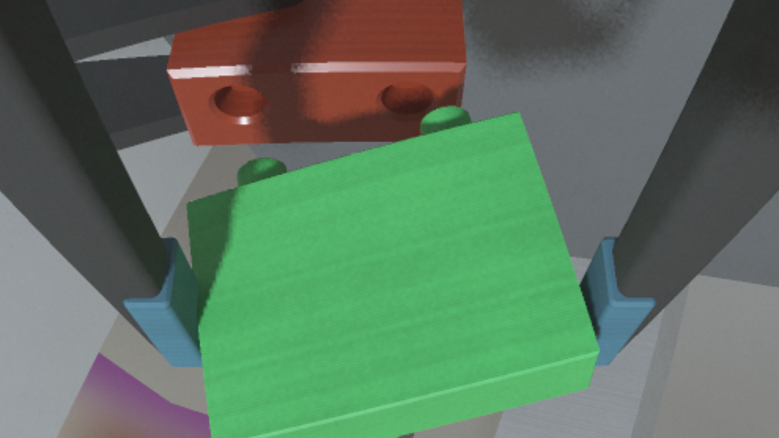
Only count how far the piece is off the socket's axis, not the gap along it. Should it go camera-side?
No.

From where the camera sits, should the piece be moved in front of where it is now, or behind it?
behind

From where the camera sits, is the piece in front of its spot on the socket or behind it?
in front

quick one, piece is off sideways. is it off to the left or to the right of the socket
to the right

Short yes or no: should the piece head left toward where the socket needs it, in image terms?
Yes

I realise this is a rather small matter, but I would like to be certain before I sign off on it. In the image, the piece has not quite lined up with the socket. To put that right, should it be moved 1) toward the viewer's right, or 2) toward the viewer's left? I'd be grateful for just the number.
2

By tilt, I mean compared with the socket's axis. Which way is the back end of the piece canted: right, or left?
It's canted right.

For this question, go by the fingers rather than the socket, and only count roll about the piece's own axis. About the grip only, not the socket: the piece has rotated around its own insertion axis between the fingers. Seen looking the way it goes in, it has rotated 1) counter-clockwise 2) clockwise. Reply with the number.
1

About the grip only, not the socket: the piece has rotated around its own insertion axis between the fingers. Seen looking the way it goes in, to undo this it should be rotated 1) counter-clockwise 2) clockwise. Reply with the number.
2

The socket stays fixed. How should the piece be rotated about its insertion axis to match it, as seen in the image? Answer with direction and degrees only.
clockwise 10 degrees

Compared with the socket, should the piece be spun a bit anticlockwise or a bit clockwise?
clockwise
